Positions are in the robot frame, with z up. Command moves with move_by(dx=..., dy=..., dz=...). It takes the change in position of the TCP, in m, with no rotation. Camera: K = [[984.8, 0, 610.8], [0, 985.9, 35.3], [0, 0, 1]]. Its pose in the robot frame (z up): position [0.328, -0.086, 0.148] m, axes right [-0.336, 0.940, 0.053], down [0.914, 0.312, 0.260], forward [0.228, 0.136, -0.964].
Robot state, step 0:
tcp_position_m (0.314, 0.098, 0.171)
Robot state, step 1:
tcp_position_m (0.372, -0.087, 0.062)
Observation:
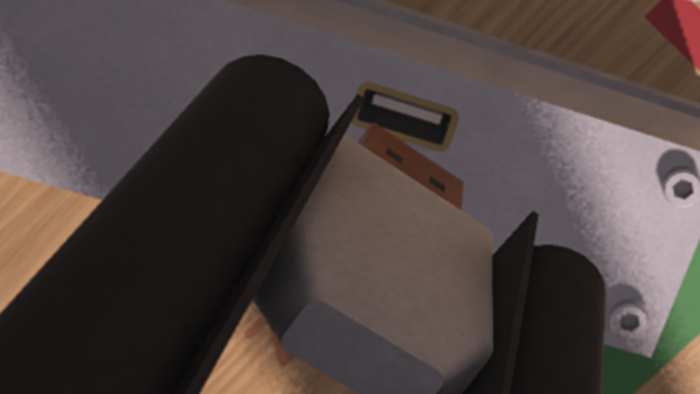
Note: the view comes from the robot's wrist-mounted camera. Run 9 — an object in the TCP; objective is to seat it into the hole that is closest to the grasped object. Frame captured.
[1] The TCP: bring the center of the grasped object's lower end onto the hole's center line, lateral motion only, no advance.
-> move_by(dx=0.006, dy=-0.003, dz=0.000)

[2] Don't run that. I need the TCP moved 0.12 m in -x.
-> move_by(dx=-0.120, dy=0.000, dz=0.000)

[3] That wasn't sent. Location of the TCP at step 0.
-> (0.314, 0.098, 0.171)
